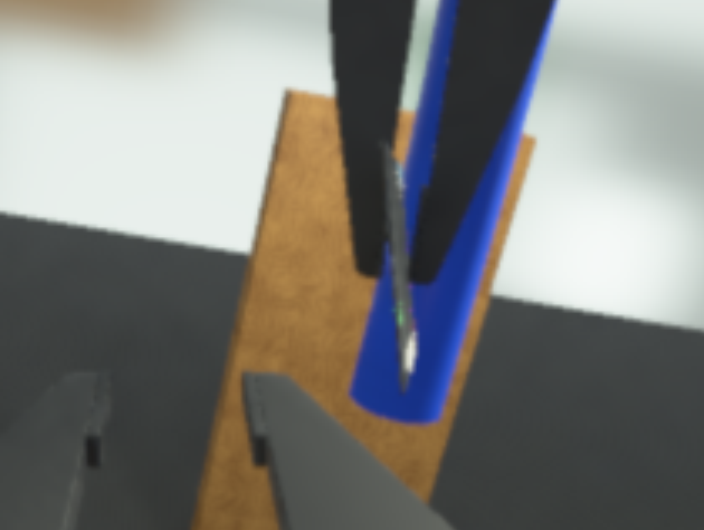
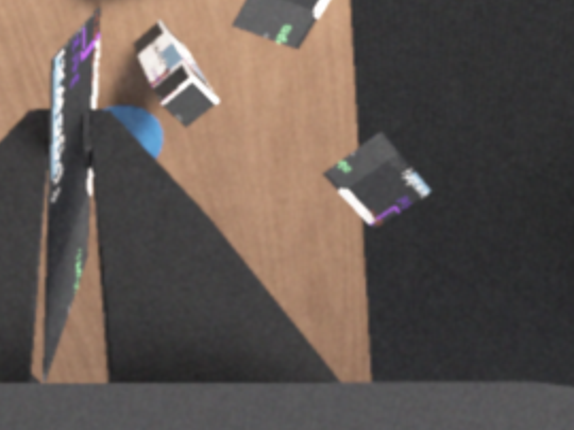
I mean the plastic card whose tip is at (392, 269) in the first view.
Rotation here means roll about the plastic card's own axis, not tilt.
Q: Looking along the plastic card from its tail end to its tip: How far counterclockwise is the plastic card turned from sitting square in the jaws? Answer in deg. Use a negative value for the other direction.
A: -13
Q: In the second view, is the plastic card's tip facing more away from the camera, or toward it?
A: away
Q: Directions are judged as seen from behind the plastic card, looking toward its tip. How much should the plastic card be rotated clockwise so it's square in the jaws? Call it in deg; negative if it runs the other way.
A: -13
